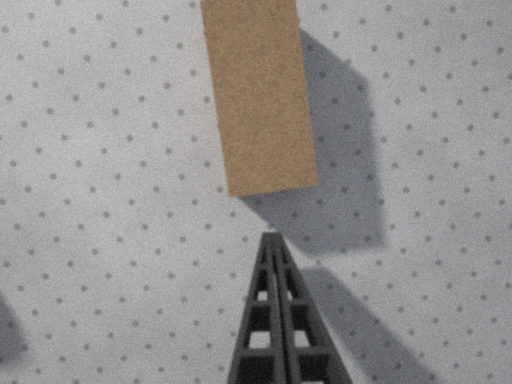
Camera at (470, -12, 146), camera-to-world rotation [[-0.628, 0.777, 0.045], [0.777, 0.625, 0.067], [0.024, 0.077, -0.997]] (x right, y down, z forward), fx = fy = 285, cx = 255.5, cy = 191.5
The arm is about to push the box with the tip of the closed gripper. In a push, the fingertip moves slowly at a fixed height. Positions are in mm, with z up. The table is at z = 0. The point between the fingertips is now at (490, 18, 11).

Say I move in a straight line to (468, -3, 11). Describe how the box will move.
It slides along with almost no turn.

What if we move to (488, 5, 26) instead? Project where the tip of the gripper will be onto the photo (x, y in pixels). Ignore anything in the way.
(253, 228)

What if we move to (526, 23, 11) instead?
(232, 304)

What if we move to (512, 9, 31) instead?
(222, 281)

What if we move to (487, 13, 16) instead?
(267, 232)

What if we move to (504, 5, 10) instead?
(231, 246)
